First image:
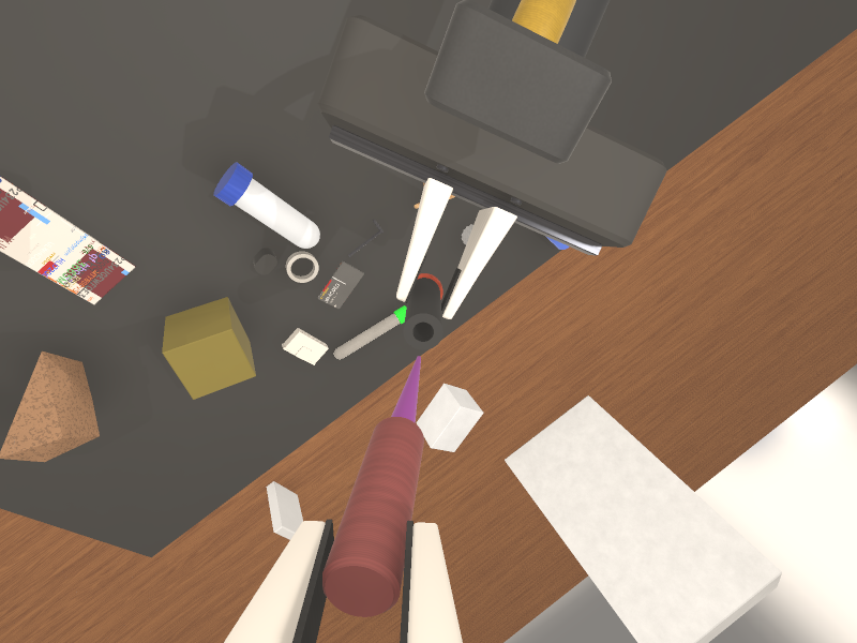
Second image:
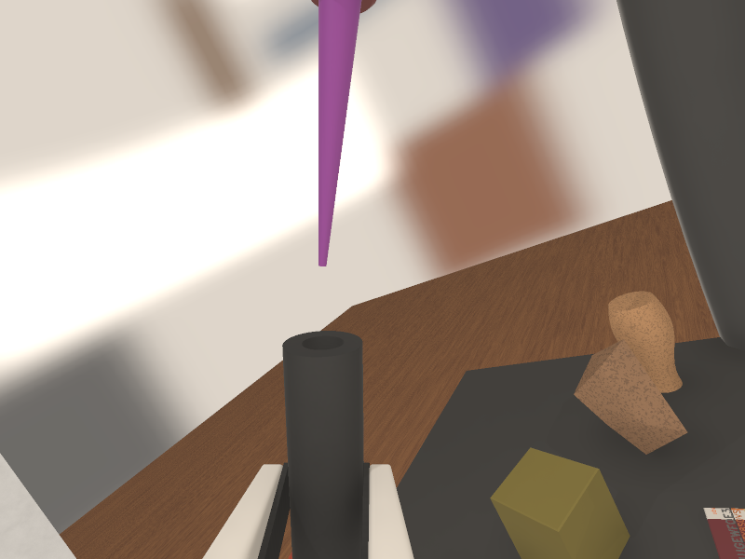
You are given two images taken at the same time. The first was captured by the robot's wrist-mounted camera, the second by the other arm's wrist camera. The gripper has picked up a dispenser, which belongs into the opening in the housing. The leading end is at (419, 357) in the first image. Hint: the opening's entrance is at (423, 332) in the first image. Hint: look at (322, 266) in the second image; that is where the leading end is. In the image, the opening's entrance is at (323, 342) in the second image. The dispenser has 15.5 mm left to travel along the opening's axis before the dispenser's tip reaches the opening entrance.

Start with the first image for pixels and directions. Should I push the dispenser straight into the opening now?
No. Tilt the dispenser's back end 5° right, pivoting on its leading end. Move the dispenser 1.3 mm right and 4.3 mm to the near side. Then push it straight in.
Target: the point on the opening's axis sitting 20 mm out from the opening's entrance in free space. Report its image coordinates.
(422, 353)
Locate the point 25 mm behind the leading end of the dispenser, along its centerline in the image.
(410, 389)
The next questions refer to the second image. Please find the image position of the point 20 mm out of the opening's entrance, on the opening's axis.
(320, 246)
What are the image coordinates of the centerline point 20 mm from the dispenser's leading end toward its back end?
(328, 169)
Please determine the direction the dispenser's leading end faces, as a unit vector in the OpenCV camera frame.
[-0.09, 0.98, 0.16]
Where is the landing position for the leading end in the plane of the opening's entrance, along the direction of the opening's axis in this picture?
(324, 335)
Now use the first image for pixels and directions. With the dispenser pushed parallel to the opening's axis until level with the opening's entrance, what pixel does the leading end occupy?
(419, 341)
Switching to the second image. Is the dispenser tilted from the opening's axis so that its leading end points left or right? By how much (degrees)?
5° left
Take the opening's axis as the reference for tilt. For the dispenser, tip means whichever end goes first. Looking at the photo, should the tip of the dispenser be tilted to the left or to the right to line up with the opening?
To the right.
